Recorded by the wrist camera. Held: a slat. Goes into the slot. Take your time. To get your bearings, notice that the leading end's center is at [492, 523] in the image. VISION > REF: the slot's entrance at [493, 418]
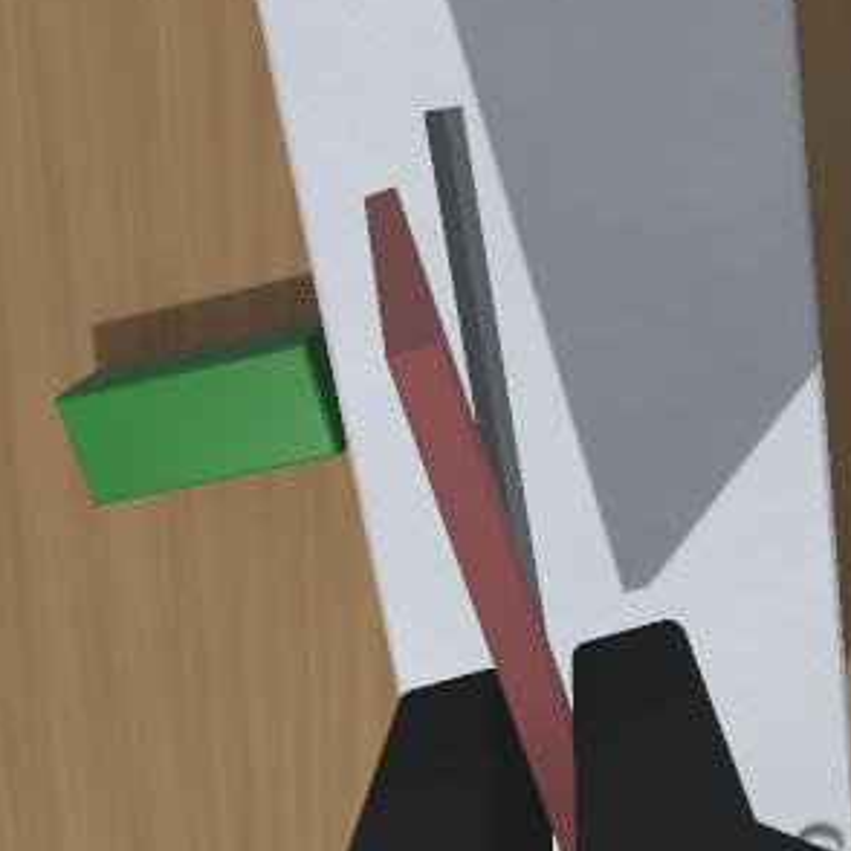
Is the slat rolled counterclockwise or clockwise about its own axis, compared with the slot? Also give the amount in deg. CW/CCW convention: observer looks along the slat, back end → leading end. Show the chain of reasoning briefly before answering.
Across its leading end, its midline runs from [477, 528] to [507, 518]
Matched to the slot, that would run from [477, 525] to [508, 520]
So it's rolled about 9° counterclockwise
Answer: Counterclockwise, 9 degrees

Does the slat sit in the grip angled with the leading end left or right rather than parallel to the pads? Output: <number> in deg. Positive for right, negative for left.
-7

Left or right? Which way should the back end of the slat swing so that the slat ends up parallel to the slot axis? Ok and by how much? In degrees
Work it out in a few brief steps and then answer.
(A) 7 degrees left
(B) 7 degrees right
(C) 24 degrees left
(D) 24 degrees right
Leading end at [492, 523]
50 mm back along its center line: [556, 745]
If it were straight, that would be at [466, 758]
The difference has a component of 87.3 px right
At about 13.98 px/mm, that's 87.3 / 13.98 = 6.2 mm
Its back end leans asin(6.2 / 50) = 7° that way, so its leading end points left
Answer: A

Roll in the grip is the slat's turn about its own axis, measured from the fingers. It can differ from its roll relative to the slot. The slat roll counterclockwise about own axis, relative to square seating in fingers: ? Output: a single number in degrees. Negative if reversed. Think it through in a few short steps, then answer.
Across its leading end, its midline runs from [477, 528] to [507, 518]
Square in the fingers, that would run from [477, 528] to [507, 518]
So it's rolled about 0°
Answer: 0

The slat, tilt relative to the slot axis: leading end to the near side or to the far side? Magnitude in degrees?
Far side, 2 degrees

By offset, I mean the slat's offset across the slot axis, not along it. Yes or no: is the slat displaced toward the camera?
No

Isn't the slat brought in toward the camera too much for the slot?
No

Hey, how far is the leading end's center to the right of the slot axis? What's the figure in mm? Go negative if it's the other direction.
1.2

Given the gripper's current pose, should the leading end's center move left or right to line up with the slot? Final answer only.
Left
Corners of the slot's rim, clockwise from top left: [423, 111], [462, 105], [554, 682], [521, 686]
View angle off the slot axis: 16 degrees
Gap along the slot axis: 28.3 mm
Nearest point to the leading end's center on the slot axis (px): [483, 497]
